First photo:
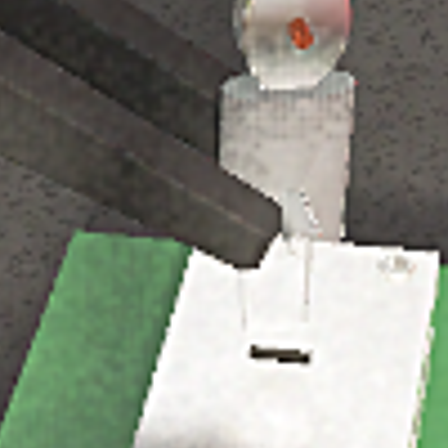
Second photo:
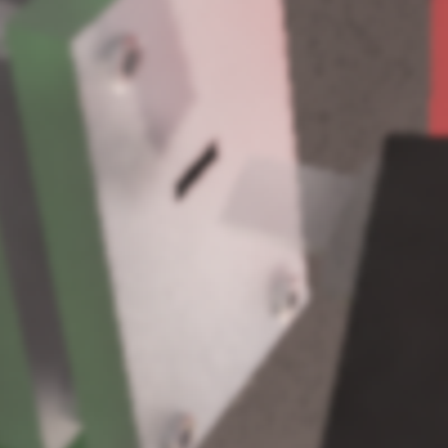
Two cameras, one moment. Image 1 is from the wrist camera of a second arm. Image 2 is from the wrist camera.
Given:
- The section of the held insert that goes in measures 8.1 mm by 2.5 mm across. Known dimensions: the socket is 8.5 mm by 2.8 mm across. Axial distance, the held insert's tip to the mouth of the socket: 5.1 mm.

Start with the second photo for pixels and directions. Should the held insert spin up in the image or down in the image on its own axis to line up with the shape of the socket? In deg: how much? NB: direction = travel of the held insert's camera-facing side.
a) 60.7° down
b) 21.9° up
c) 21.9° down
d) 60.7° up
b

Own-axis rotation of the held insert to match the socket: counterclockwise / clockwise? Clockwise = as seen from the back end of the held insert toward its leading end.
clockwise

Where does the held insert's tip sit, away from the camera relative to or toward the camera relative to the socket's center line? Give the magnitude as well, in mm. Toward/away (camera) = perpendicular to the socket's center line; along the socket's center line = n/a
0 mm

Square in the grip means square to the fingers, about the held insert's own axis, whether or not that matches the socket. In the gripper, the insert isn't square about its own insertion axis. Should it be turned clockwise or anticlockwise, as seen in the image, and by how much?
clockwise, 30.2°

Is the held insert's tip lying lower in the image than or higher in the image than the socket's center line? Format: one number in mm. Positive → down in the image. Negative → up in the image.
1

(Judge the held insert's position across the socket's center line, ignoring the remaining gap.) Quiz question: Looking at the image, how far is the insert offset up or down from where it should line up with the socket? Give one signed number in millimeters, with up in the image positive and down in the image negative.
-1 mm
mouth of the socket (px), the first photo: (280, 355)
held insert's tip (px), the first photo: (274, 326)
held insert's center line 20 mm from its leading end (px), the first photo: (281, 196)
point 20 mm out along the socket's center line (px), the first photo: (283, 231)
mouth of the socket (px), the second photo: (196, 170)
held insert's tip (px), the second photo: (236, 192)
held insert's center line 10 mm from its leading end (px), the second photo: (325, 214)
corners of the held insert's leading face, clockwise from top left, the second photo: (248, 154), (254, 166), (224, 231), (217, 219)
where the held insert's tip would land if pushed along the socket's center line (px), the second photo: (193, 179)
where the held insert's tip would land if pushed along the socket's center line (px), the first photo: (273, 357)
